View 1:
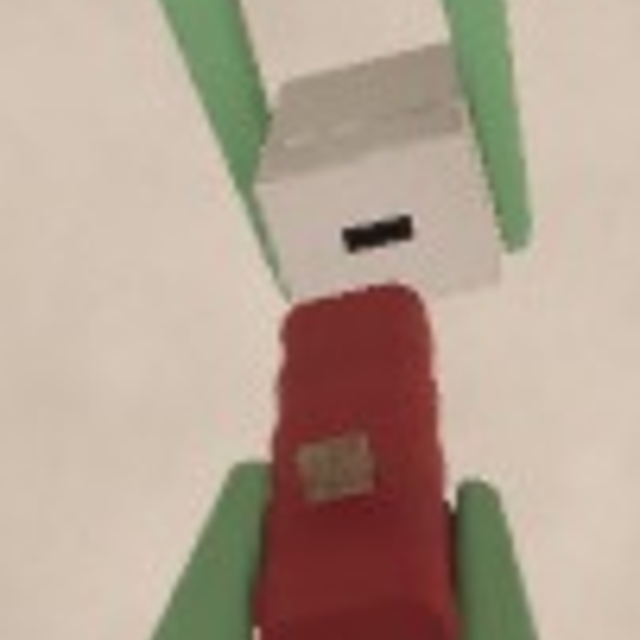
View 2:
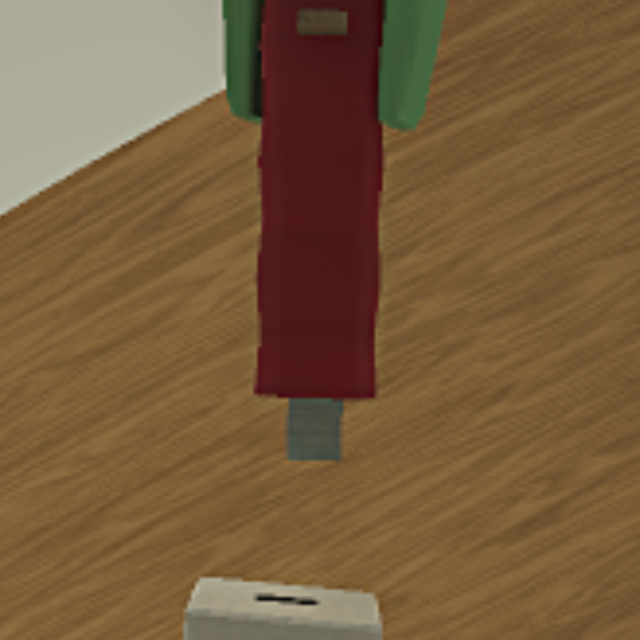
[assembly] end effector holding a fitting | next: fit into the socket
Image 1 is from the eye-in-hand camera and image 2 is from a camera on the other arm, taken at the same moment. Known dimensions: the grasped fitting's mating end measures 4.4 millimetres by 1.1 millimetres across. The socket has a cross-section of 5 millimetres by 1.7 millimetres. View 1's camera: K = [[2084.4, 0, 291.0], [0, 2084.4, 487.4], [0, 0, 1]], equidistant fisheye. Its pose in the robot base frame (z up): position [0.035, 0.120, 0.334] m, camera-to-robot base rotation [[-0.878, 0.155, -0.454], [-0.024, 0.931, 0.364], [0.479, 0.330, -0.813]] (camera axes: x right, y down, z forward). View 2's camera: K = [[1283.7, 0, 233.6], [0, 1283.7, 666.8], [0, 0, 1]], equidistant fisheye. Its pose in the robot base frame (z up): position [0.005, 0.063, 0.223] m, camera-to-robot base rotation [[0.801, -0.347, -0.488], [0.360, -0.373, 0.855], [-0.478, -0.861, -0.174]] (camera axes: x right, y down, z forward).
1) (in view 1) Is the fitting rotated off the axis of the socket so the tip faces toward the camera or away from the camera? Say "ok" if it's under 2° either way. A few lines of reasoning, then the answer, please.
If it were straight, the fitting would be seen about 25° from end-on
It's seen about 21° from end-on
Its tail end leans 25 - 21 = 4° toward the camera, so its tip points away from the camera
So: Away
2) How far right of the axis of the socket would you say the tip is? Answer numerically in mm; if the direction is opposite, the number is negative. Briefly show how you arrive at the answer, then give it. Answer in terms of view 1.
Tip at [357, 312], socket at [378, 234]
Gap along the axis ≈ 11.9 mm
Pushed straight in, it lands at [364, 245]
Its miss has a component of 12.3 px left
Scale that way ≈ 13.59 px/mm
Offset = 12.3 / 13.59 = 0.9 mm
So: -0.9
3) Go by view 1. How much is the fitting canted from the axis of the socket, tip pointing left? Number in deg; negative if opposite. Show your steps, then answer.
Tip at [357, 312]
30 mm back along its center line: [357, 506]
If it were straight, that would be at [332, 537]
The difference has a component of 22.1 px right
At about 17.97 px/mm, that's 22.1 / 17.97 = 1.2 mm
Its tail end leans asin(1.2 / 30) = 2° that way, so its tip points left
So: +2
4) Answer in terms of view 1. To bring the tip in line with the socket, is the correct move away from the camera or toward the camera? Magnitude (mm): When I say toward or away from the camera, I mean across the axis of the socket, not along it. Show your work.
View 1: tip at [357, 312], socket at [378, 234]
View 2: tip at [313, 459], socket at [286, 599]
Let g be the gap along the axis, d the offset away from view 1's camera, and s the offset to the right in view 1
s ≈ -0.9 mm
In view 1 it looks 5.5 mm out along the axis: 0.39 g + 0.92 d + 0.01 s = 5.5
In view 2 it looks 11.7 mm out along the axis: 0.97 g + 0.21 d + 0.08 s = 11.7
Solving: g = 11.9 mm, d = 0.9 mm
So: 0.9 mm toward
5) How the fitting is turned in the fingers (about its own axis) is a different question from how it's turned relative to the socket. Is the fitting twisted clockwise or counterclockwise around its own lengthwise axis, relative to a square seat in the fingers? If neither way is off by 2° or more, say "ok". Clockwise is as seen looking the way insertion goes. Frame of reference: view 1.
Counterclockwise
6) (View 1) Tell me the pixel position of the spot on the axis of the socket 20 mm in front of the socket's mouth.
[366, 352]
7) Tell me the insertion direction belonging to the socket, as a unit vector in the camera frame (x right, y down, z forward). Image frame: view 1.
[0.07, -0.49, 0.87]
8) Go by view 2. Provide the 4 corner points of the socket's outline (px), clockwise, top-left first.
[256, 594], [315, 600], [315, 605], [255, 599]
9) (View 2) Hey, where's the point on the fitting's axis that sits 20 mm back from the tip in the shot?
[320, 215]
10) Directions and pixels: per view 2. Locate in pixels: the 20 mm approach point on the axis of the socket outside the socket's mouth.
[308, 360]
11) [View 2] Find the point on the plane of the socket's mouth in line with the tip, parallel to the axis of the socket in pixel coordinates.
[300, 599]
